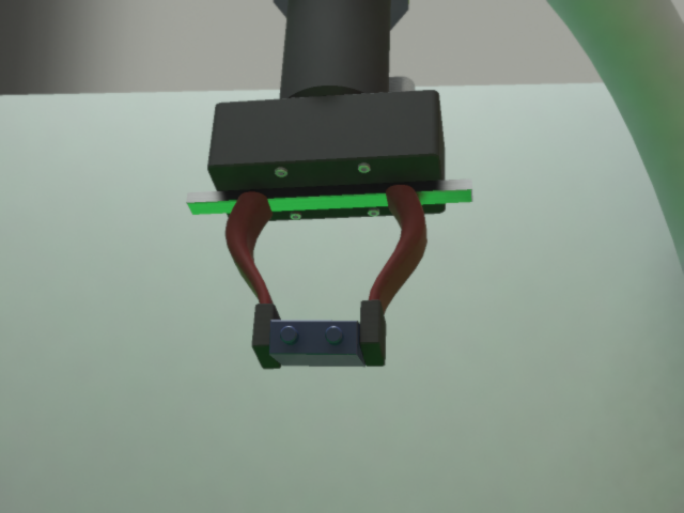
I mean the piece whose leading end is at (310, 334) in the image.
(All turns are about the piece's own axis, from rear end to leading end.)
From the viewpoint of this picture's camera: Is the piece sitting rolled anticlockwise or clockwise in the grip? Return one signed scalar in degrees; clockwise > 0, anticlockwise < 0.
2
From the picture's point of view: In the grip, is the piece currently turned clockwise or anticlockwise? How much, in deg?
2° clockwise
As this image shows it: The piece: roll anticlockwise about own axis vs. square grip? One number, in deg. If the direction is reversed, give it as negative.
-2
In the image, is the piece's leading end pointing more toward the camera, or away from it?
toward
